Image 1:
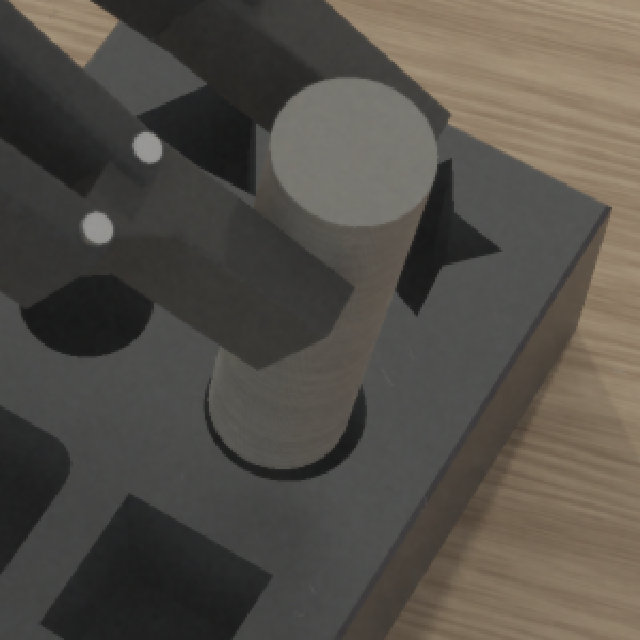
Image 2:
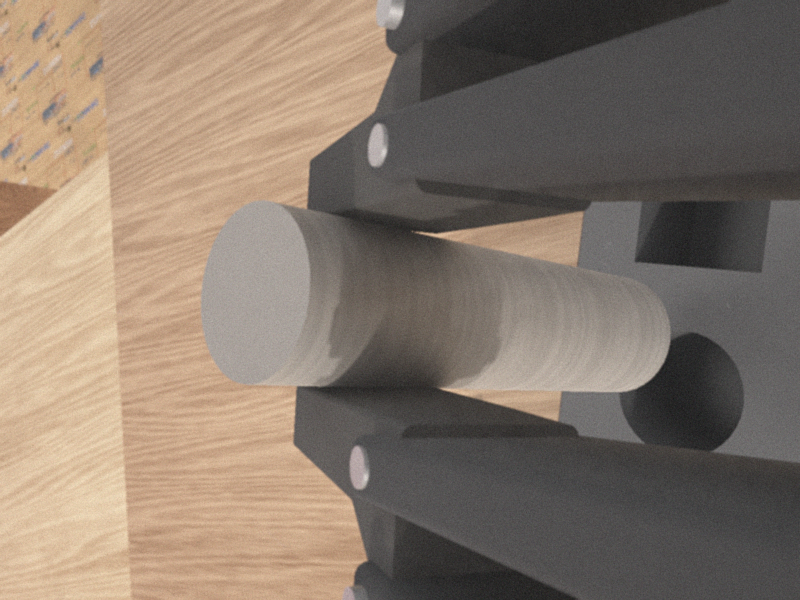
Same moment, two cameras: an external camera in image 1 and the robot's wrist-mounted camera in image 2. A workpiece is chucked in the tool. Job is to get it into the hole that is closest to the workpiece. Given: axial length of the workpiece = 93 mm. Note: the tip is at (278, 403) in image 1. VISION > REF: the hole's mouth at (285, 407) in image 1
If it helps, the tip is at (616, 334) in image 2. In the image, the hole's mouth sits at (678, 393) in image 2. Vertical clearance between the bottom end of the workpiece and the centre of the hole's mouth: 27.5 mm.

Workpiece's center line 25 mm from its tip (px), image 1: (296, 343)
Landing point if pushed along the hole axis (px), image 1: (270, 474)
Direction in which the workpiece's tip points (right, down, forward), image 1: [-0.05, 0.47, 0.88]
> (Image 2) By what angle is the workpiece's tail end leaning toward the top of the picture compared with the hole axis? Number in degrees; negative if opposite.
3
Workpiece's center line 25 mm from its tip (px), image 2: (548, 326)
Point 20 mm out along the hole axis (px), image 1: (291, 355)
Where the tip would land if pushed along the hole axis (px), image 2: (667, 335)
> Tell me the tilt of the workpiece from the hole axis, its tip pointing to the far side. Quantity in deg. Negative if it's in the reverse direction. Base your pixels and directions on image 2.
-5
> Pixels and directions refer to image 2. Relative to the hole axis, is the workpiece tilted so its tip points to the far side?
No
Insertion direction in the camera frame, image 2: [0.64, 0.04, 0.77]
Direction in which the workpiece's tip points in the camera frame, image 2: [0.70, 0.09, 0.71]
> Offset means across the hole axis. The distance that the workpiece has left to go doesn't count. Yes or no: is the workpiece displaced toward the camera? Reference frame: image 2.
No
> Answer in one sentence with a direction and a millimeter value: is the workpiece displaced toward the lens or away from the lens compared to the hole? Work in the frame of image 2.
It is displaced 1.7 mm away from the lens.
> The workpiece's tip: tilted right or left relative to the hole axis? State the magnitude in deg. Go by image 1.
4° left
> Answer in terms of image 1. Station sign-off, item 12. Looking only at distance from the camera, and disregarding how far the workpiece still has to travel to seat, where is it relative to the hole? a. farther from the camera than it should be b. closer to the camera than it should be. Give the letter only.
b
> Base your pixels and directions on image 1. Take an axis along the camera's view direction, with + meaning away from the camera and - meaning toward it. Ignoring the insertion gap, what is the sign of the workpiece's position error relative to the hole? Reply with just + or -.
-
